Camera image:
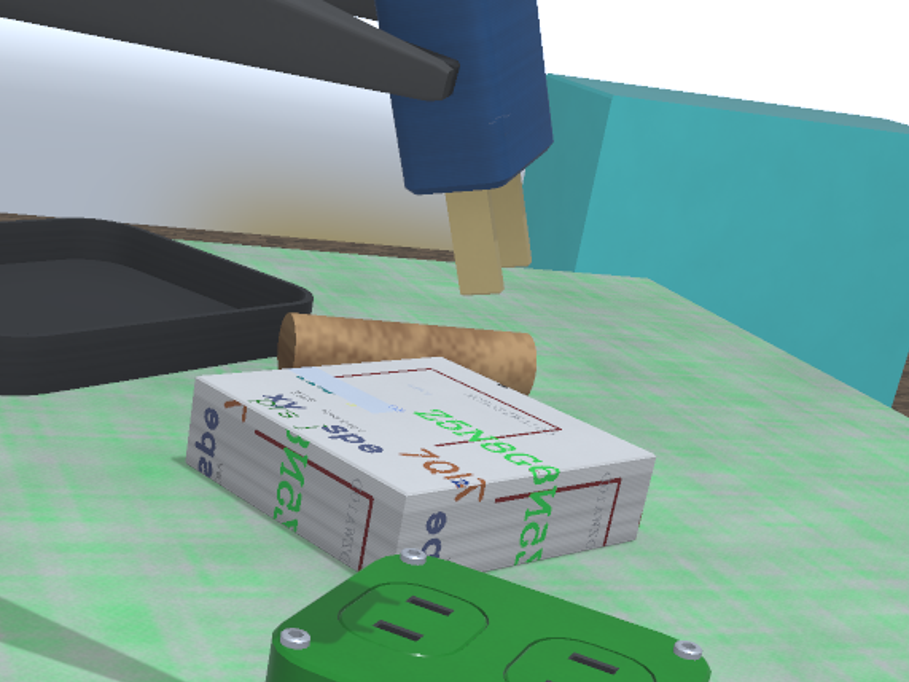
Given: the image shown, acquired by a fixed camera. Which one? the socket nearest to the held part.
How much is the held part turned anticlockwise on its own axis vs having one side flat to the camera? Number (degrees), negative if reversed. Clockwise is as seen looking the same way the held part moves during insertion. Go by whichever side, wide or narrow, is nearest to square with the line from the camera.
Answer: -22
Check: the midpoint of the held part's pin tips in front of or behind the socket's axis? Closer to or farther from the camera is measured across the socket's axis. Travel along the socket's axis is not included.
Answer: In front
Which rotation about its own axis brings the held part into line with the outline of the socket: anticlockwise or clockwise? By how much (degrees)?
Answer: 2 degrees clockwise
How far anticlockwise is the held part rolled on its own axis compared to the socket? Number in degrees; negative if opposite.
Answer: +2
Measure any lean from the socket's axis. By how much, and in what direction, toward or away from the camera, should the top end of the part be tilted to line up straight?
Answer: 5° away from the camera
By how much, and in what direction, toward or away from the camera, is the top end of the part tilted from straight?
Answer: 5° toward the camera
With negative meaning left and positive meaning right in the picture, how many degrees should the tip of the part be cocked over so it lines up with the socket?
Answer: -19°
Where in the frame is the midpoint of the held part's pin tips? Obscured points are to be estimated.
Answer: (497, 280)
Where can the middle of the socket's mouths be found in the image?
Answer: (414, 617)
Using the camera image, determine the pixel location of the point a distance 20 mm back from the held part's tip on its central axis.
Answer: (478, 144)
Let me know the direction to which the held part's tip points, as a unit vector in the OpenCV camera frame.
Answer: [0.18, 0.88, 0.43]
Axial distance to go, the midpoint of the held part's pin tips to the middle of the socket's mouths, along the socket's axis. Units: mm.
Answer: 57.7 mm
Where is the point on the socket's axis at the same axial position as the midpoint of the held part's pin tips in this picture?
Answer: (480, 273)
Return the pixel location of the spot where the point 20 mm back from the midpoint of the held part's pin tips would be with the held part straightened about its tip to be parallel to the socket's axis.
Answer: (524, 142)
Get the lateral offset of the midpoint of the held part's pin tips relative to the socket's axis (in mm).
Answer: 3.5
